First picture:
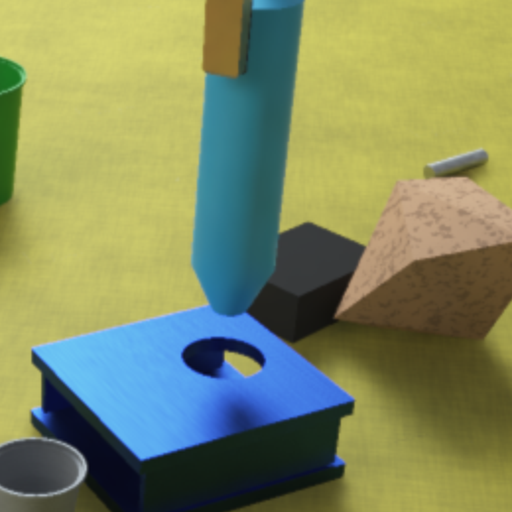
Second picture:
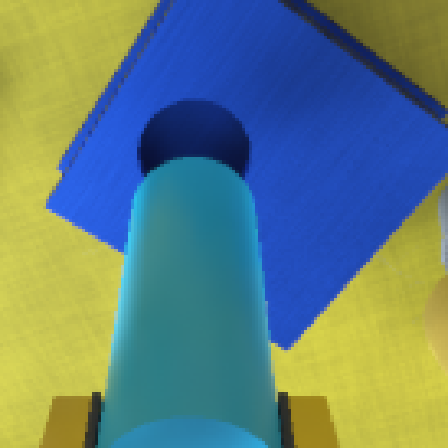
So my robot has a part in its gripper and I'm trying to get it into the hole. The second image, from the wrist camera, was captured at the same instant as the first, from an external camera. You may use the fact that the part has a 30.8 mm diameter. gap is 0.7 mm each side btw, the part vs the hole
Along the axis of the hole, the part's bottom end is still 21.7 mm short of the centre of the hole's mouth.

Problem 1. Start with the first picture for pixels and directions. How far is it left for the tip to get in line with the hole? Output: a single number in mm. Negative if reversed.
0

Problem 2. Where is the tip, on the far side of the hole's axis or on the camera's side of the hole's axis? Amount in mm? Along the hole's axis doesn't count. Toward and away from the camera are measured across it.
0 mm
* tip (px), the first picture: (228, 308)
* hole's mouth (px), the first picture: (223, 357)
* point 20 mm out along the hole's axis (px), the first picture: (227, 312)
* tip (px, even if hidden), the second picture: (194, 185)
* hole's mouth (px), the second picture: (194, 155)
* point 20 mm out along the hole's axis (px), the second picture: (194, 184)
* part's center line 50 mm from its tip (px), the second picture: (192, 278)
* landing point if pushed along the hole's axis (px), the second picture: (194, 154)
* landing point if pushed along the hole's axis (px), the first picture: (224, 357)
